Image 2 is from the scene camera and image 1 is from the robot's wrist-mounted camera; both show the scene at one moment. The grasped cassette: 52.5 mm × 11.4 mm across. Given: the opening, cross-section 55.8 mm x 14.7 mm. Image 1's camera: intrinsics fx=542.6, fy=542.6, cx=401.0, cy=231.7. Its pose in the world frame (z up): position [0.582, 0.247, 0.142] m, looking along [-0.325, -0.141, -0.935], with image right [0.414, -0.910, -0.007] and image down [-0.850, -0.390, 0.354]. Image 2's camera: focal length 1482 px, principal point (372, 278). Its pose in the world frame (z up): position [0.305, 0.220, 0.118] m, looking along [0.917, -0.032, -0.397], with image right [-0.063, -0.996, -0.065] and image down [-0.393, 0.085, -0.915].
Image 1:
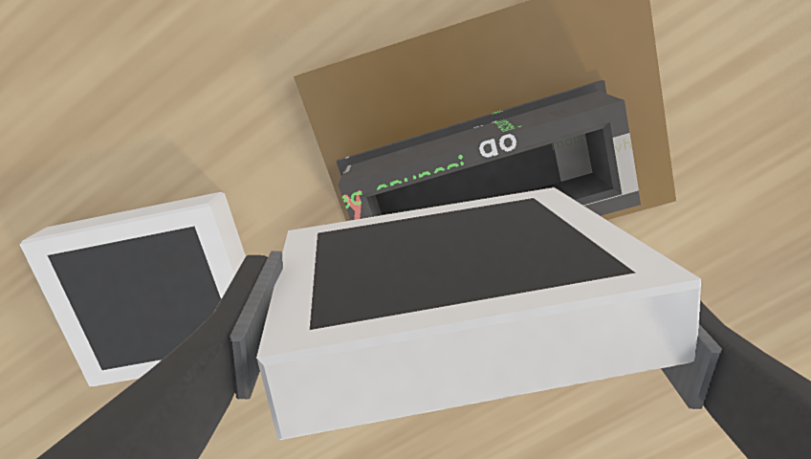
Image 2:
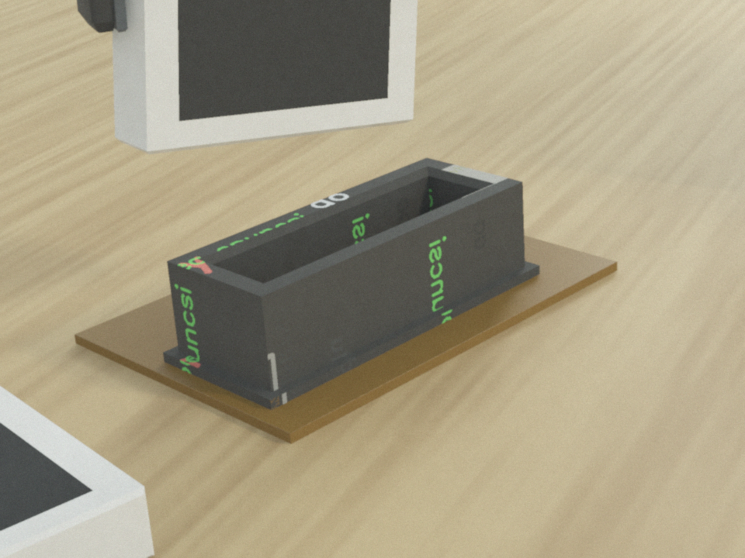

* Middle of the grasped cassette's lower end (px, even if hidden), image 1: (426, 235)
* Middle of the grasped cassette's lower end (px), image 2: (270, 132)
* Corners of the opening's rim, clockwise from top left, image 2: (208, 258), (427, 169), (484, 184), (264, 278)
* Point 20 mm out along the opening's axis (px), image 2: (345, 114)
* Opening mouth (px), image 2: (353, 219)
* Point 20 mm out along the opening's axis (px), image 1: (504, 224)
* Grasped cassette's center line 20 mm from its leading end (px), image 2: (270, 14)

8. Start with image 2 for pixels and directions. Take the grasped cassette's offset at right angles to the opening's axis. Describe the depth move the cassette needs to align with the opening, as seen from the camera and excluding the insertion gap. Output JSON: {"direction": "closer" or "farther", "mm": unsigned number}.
{"direction": "farther", "mm": 8.4}
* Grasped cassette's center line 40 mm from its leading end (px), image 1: (476, 334)
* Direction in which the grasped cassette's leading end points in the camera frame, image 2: [-0.03, 0.95, 0.31]
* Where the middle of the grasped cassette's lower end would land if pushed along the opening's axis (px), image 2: (280, 242)
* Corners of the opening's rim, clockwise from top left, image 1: (366, 199), (604, 129), (615, 190), (385, 254)

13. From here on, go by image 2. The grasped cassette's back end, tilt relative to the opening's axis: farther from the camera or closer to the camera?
Farther

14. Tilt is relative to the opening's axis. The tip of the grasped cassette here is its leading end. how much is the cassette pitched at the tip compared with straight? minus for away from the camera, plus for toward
+5°
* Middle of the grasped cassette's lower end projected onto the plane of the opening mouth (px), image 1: (423, 203)
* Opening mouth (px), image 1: (490, 194)

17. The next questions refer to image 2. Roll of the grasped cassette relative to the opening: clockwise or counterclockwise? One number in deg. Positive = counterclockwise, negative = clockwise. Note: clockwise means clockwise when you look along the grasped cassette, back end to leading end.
-10

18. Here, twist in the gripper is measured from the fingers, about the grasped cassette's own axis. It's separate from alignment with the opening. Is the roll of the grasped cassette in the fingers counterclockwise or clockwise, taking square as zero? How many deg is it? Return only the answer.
Counterclockwise, 10°
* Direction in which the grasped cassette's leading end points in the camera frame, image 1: [-0.12, -0.32, 0.94]
